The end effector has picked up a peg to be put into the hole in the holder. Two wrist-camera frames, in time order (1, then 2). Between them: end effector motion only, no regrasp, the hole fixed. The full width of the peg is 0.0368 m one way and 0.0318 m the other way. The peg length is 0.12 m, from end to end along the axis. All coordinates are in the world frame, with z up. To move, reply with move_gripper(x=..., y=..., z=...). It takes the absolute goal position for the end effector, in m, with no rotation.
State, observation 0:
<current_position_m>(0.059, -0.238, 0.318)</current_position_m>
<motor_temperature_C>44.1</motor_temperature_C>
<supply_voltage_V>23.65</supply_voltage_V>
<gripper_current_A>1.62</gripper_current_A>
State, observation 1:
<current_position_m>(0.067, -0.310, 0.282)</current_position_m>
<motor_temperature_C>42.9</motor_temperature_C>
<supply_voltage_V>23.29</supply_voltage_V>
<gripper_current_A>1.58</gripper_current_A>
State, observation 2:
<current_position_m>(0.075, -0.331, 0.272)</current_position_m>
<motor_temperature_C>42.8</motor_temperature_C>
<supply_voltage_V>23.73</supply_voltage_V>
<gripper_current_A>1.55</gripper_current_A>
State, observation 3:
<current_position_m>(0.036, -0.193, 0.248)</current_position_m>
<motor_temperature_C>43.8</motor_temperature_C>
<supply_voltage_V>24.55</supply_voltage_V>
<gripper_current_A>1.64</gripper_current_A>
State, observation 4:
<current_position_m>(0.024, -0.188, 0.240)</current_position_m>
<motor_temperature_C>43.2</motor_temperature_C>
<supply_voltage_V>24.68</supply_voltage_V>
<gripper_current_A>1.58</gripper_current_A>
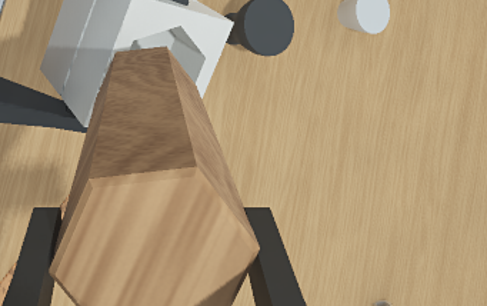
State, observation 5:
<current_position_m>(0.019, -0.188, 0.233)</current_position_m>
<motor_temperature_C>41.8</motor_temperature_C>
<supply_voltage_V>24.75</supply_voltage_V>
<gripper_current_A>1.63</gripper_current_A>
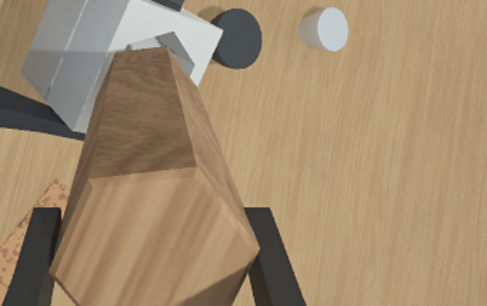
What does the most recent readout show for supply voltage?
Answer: 24.75 V
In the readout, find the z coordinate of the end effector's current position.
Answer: 0.233
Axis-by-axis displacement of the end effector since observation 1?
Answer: (-0.048, 0.122, -0.049)
